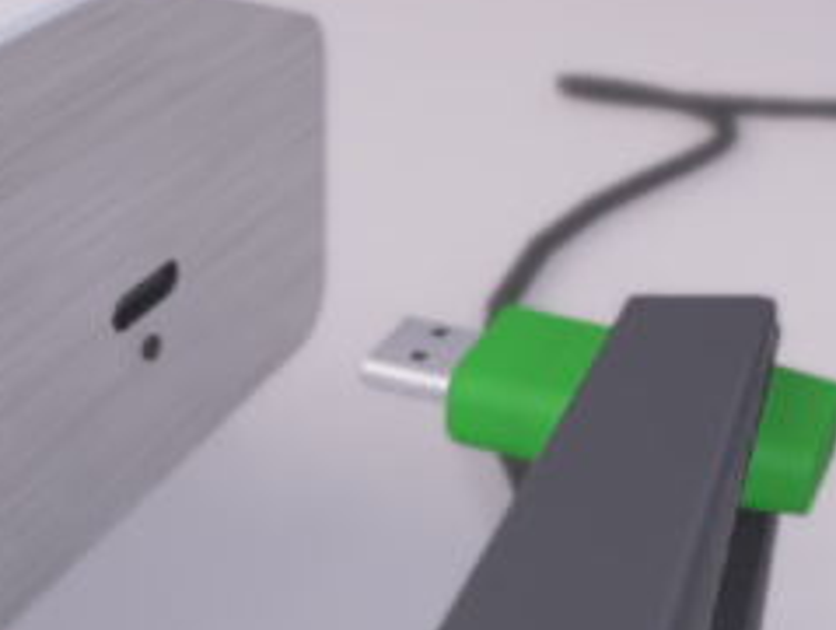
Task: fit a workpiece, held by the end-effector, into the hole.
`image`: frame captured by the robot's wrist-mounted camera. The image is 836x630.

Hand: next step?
It's lined up and straight, so push it straight in.
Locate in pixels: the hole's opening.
(146, 295)
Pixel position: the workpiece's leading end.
(384, 349)
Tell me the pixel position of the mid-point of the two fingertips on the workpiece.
(711, 379)
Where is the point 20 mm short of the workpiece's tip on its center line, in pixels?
(656, 410)
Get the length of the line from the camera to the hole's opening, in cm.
14.8 cm
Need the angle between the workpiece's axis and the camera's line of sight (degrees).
70°
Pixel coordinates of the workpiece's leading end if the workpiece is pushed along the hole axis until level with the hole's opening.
(146, 295)
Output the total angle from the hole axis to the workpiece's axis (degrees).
0°
